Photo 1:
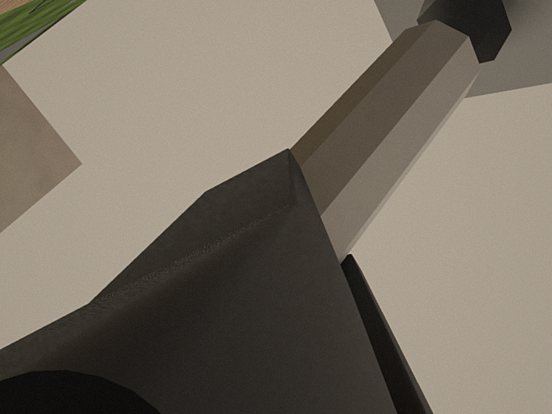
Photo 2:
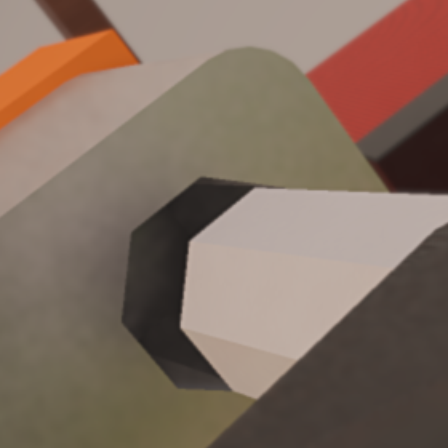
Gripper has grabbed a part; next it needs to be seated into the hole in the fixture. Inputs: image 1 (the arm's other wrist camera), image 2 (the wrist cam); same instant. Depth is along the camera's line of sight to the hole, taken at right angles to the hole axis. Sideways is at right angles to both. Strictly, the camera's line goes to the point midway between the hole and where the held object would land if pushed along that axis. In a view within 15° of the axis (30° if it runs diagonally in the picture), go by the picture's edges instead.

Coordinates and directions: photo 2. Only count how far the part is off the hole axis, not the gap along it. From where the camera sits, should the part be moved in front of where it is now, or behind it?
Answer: behind

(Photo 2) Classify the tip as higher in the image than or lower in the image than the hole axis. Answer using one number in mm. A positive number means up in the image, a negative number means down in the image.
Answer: 0.4

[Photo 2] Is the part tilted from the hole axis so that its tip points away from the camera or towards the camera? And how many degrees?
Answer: 0°

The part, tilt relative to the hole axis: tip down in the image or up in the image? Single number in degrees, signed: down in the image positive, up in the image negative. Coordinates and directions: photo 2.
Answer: 0

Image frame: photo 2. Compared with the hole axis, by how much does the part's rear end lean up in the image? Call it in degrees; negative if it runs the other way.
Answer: 0

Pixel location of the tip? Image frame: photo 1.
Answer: [436, 62]

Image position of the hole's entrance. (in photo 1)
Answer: [461, 24]

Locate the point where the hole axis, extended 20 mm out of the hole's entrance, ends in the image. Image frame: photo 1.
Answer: [425, 66]

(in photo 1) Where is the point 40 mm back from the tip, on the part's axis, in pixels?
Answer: [345, 169]

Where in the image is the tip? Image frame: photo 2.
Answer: [284, 292]

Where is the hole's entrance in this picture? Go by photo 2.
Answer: [232, 286]

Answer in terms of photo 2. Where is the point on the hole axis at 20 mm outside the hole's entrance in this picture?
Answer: [309, 301]

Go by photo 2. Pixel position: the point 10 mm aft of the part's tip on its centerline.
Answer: [327, 300]

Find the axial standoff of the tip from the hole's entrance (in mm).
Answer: 16.4 mm

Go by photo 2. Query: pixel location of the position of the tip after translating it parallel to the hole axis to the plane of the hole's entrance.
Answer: [222, 281]

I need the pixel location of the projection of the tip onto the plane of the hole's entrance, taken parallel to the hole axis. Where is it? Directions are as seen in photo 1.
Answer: [464, 28]
